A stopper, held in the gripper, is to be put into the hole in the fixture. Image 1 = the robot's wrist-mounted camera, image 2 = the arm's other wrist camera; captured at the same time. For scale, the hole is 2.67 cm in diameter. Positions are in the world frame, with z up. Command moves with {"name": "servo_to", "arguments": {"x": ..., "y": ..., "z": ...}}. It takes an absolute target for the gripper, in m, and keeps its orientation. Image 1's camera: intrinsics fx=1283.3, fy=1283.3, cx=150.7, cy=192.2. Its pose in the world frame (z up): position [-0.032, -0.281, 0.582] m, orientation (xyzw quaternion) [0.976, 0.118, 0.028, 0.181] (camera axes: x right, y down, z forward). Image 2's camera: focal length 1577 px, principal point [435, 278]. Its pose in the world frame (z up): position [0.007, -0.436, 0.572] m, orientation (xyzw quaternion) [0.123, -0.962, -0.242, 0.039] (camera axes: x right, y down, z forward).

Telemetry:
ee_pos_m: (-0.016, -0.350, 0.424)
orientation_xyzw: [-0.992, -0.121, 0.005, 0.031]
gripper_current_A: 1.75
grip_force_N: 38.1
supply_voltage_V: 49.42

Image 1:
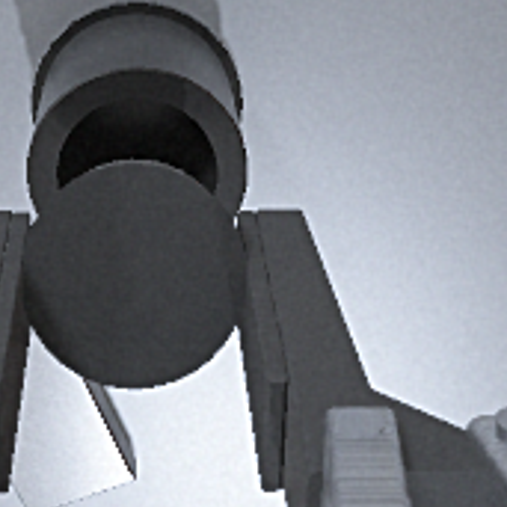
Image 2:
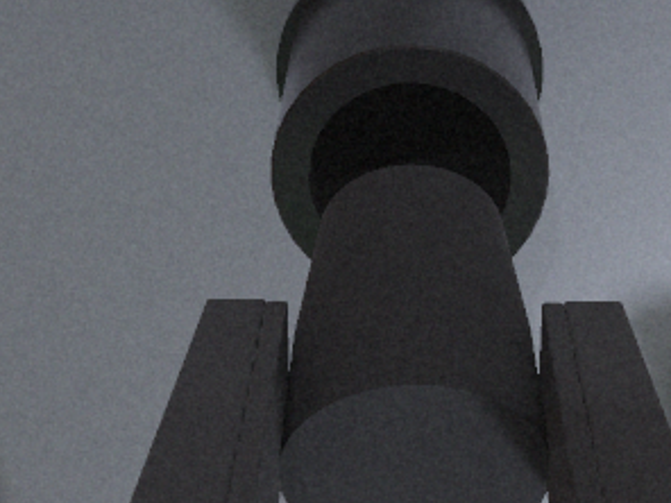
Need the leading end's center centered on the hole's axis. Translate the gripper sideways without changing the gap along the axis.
{"name": "servo_to", "arguments": {"x": -0.016, "y": -0.348, "z": 0.424}}
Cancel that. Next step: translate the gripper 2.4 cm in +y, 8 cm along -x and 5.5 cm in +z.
{"name": "servo_to", "arguments": {"x": -0.096, "y": -0.326, "z": 0.479}}
